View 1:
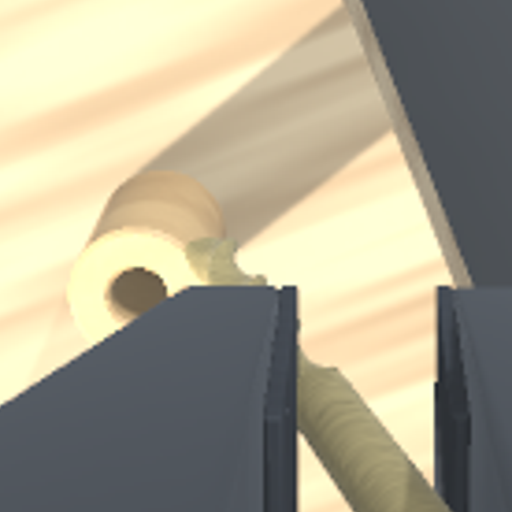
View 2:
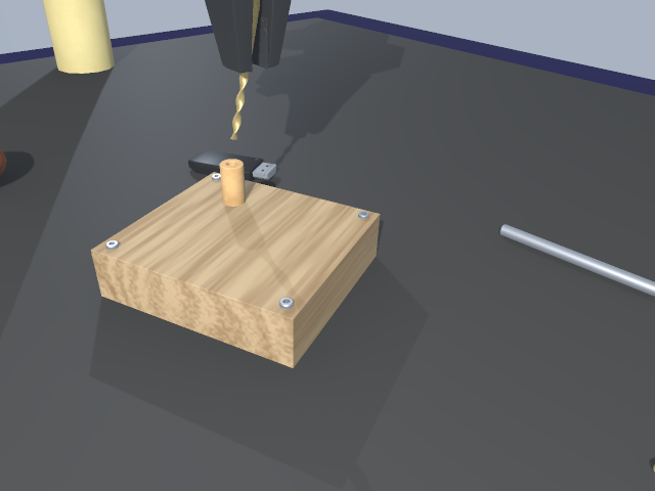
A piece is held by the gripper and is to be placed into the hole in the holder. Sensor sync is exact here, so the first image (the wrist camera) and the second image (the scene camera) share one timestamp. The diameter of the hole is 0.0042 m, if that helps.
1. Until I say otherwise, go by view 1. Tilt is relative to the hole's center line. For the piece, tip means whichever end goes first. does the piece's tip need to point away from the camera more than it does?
no
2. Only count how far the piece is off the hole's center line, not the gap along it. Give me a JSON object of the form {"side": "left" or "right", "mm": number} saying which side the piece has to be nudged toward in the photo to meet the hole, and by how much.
{"side": "left", "mm": 4}
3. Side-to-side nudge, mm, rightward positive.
-4 mm
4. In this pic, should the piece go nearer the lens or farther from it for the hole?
Farther
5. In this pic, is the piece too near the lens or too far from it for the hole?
Too near
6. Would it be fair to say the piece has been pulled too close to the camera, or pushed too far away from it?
pulled
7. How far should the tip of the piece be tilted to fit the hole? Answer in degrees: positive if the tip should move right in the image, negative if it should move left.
+14°
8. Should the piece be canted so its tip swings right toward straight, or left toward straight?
Right
